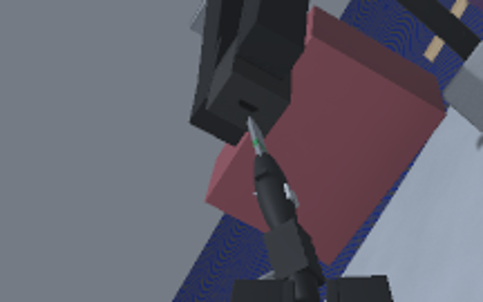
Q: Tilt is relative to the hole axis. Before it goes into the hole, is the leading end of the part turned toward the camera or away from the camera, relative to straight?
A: toward

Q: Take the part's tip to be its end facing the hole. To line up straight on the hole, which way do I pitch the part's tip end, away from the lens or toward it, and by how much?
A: Away from the lens, 6°

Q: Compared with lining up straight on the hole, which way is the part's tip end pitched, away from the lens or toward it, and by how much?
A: Toward the lens, 6°

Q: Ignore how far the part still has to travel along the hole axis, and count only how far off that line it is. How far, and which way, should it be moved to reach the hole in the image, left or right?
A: 1.4 mm left

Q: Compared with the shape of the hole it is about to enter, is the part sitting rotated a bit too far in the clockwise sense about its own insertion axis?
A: Yes

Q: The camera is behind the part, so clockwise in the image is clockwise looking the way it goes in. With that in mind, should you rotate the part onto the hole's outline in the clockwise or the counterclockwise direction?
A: Rotate it in the counterclockwise direction.

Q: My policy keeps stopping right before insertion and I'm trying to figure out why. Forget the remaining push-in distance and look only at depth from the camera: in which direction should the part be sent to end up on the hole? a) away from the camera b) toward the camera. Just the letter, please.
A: a

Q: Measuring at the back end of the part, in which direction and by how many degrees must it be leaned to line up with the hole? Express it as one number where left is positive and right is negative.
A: +16°
